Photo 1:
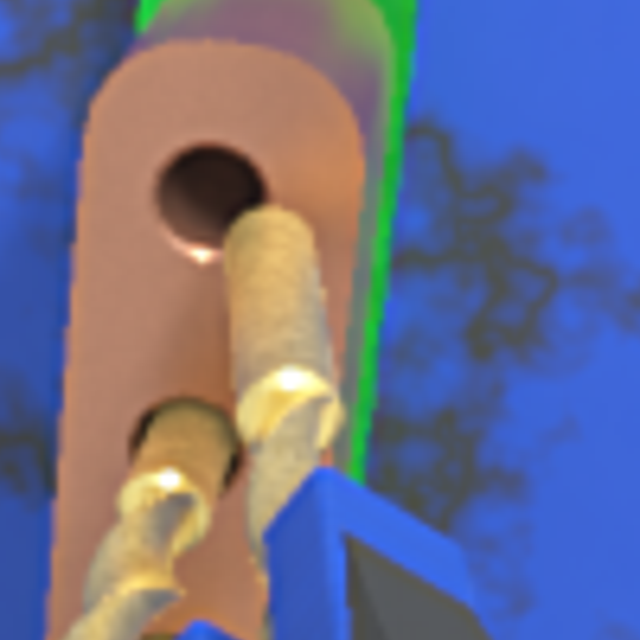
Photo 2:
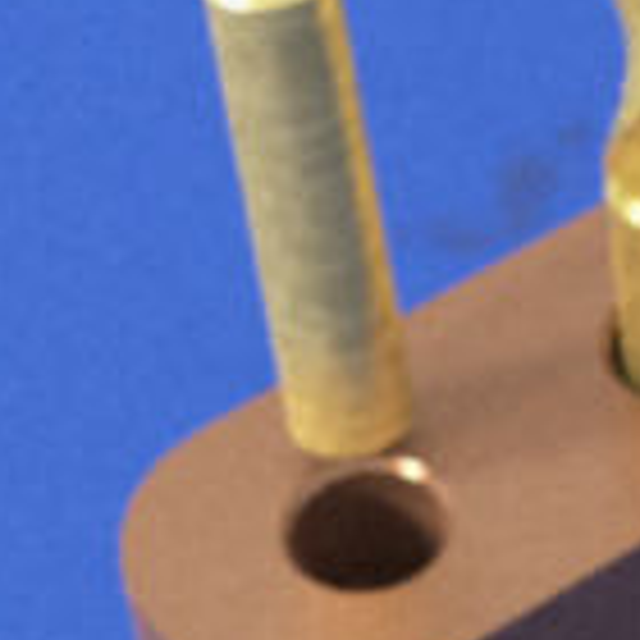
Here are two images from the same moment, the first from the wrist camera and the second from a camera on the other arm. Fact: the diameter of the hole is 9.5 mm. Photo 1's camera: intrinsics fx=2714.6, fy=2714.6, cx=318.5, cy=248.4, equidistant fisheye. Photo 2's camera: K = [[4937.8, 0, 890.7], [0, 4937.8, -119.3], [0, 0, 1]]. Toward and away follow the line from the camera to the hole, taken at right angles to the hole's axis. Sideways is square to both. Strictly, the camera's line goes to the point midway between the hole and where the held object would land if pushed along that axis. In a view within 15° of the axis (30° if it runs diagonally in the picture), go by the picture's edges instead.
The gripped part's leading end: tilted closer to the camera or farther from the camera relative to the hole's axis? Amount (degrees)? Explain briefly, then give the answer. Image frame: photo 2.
If it were straight, the gripped part would be seen about 41° from end-on
It's seen about 52° from end-on
Its rear end leans 52 - 41 = 11° farther from the camera, so its leading end points closer to the camera
=> closer, 11 deg
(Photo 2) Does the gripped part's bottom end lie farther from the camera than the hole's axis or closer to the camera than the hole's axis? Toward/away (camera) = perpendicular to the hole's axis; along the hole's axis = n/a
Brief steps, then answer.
Photo 2: leading end at (354, 425), hole at (368, 524)
Photo 1: leading end at (269, 246), hole at (210, 200)
Let g be the gap along the axis, d the offset away from photo 2's camera, and s the offset to the right in photo 2
s ≈ 0.2 mm
In photo 2 it looks 6.0 mm out along the axis: 0.65 g + 0.76 d = 6.0
In photo 1 it looks 6.2 mm across the axis (right is positive): 0.99 d - 0.1 s = 6.2
Solving: g = 1.9 mm, d = 6.3 mm
=> farther
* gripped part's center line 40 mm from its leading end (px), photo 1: (294, 459)
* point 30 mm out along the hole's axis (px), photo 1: (155, 314)
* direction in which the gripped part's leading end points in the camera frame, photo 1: [-0.06, -0.38, 0.92]
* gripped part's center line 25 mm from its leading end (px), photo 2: (292, 90)
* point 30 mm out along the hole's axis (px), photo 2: (309, 180)
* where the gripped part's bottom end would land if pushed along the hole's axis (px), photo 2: (358, 446)
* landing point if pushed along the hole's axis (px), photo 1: (271, 240)
